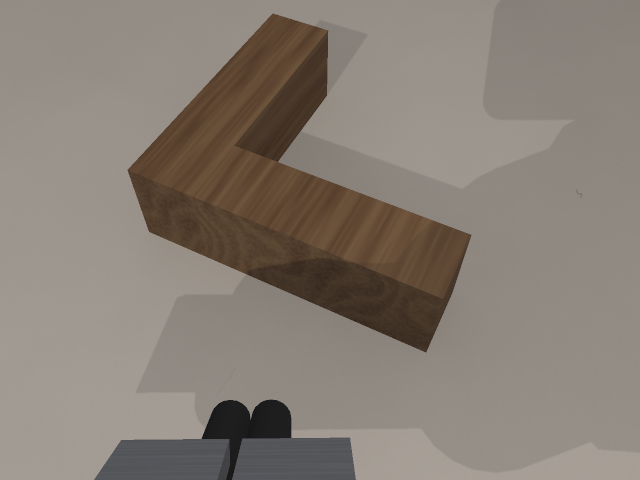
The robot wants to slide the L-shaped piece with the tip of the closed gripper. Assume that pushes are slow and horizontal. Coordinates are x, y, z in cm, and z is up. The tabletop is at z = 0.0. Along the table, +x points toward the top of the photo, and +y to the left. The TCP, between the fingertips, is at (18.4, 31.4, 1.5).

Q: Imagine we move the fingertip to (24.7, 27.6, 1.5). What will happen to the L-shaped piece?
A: It slides, and turns counterclockwise by about 30° (seen from above).
